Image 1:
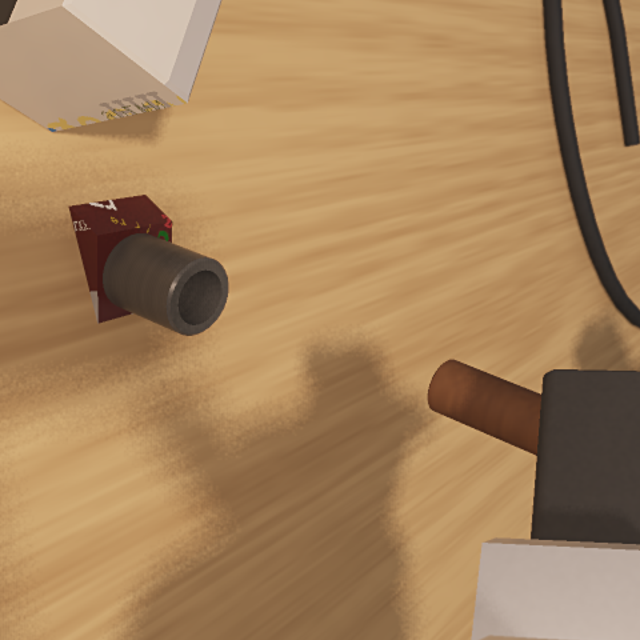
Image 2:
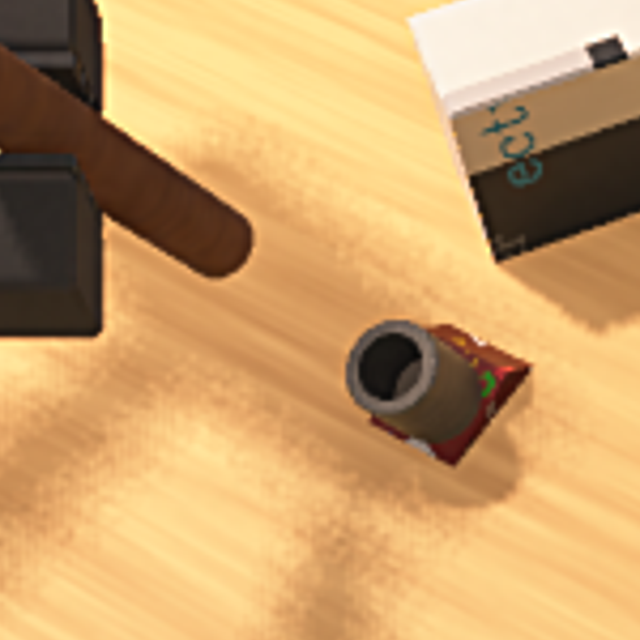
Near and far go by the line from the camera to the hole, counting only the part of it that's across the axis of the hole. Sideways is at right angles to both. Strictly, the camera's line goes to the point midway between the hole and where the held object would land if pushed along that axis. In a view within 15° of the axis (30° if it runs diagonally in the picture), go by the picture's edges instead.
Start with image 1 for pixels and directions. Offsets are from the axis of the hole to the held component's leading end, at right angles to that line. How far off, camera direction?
1.0 mm too far from the camera.

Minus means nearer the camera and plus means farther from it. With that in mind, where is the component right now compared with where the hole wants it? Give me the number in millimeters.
+1.0 mm

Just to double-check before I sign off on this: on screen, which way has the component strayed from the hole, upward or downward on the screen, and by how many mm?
Upward, 1.6 mm

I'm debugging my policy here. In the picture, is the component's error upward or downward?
Upward
